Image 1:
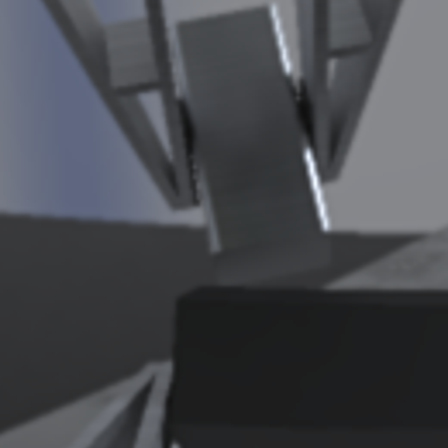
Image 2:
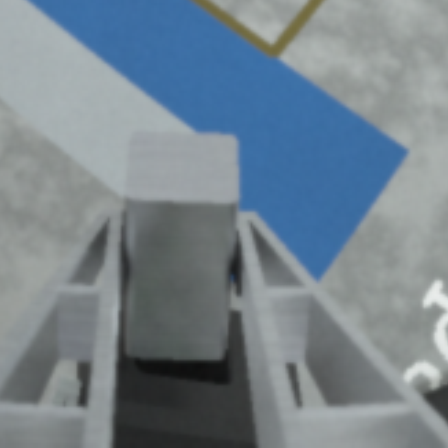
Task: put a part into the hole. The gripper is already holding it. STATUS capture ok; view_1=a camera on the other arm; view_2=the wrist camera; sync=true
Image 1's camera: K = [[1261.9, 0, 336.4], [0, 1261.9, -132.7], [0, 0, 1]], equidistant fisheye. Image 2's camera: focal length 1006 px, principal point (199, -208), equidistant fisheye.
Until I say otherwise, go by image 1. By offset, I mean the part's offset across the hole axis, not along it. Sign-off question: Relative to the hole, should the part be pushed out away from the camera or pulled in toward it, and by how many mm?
Out away from the camera, 3.1 mm
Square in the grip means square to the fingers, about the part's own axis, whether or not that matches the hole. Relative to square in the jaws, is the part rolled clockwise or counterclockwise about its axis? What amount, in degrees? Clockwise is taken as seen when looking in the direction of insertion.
2° clockwise
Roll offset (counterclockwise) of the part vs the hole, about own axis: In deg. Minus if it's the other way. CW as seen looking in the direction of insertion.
-2
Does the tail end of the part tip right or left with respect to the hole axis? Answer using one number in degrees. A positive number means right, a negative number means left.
-14
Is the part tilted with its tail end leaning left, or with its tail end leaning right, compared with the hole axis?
Left
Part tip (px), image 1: (273, 259)
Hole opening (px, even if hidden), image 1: (297, 324)
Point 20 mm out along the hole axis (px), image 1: (300, 170)
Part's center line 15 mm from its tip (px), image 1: (247, 145)
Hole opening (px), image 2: (182, 342)
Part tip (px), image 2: (176, 323)
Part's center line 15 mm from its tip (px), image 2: (179, 250)
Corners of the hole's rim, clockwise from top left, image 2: (137, 301), (226, 316), (231, 383), (135, 369)
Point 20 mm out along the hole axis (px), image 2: (221, 249)
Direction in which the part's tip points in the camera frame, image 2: [-0.04, 0.95, 0.31]
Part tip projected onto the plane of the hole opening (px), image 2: (163, 353)
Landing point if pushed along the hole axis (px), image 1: (272, 316)
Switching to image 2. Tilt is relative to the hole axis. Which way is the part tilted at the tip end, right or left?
Right
